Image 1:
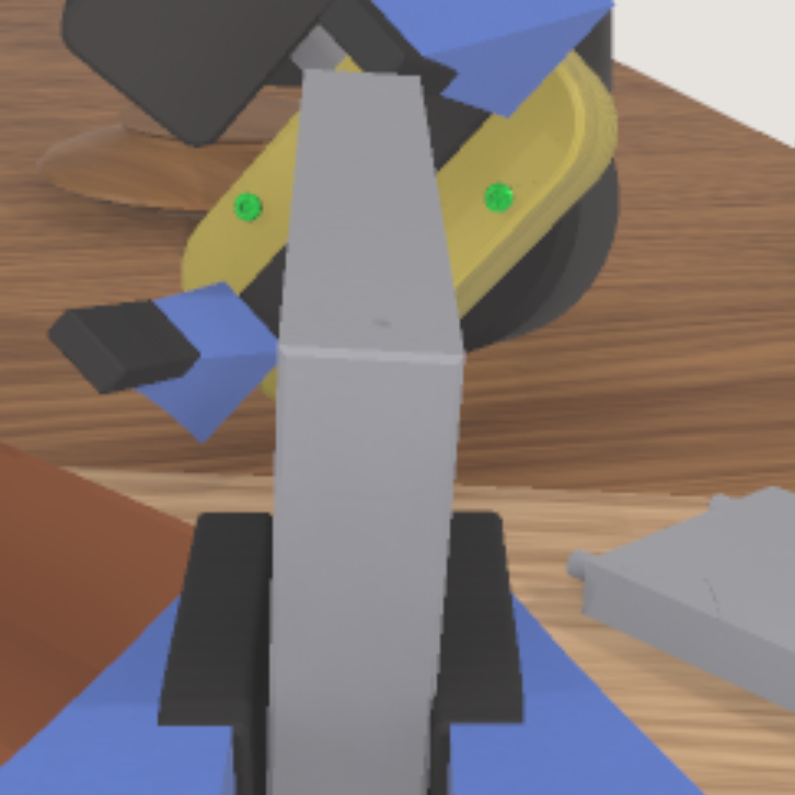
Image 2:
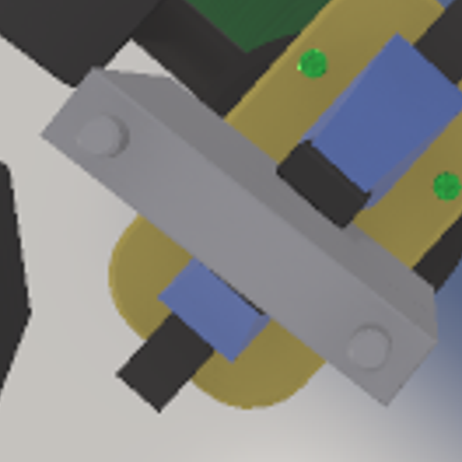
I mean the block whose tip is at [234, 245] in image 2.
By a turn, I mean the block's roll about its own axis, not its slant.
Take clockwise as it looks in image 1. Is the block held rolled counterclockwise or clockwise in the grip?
clockwise
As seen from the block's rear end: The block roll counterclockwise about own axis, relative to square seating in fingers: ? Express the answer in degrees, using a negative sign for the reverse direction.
-4
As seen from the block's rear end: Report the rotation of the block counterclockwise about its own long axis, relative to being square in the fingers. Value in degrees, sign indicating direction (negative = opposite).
-4
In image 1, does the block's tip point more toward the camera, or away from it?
away
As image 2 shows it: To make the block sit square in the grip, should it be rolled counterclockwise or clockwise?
clockwise
